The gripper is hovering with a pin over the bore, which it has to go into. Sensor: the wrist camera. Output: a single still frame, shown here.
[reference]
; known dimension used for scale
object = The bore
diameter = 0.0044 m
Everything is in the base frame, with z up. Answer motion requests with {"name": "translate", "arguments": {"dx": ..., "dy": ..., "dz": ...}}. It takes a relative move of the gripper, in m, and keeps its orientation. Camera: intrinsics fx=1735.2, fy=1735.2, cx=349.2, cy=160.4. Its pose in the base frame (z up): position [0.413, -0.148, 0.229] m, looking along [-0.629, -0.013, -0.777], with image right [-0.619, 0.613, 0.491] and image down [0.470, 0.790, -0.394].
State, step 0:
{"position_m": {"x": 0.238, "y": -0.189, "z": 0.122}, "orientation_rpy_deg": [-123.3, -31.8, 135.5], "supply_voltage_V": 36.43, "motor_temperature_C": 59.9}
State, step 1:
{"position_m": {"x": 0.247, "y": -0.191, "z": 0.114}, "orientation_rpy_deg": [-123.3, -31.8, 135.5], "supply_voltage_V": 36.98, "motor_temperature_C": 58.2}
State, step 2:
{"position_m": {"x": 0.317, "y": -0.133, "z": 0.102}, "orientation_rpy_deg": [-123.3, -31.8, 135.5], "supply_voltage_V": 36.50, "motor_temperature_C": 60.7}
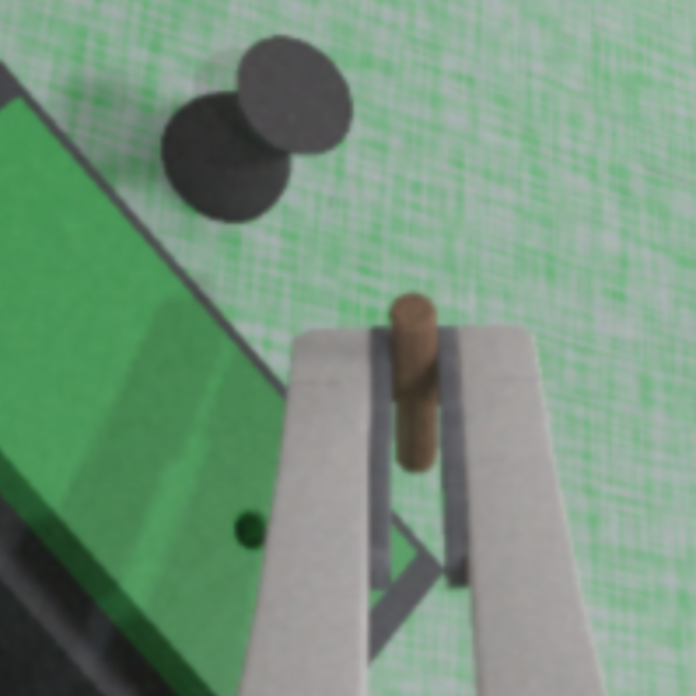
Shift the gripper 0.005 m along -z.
{"name": "translate", "arguments": {"dx": 0.000, "dy": 0.000, "dz": -0.005}}

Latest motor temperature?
60.7 C

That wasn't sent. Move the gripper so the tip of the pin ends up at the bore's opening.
{"name": "translate", "arguments": {"dx": -0.003, "dy": 0.000, "dz": -0.040}}
